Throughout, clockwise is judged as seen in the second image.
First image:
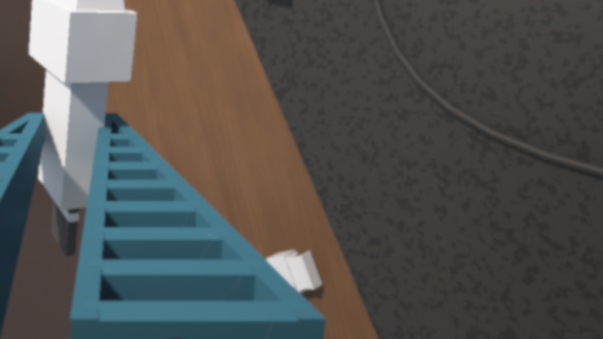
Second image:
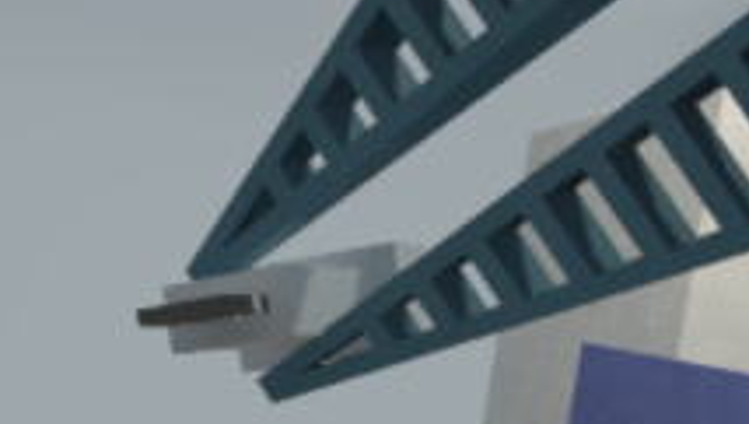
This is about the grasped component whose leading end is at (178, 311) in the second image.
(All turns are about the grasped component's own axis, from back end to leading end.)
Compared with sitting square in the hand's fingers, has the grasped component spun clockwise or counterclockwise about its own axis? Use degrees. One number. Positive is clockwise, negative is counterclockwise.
25

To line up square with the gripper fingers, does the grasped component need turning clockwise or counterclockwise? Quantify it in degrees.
25 degrees counterclockwise
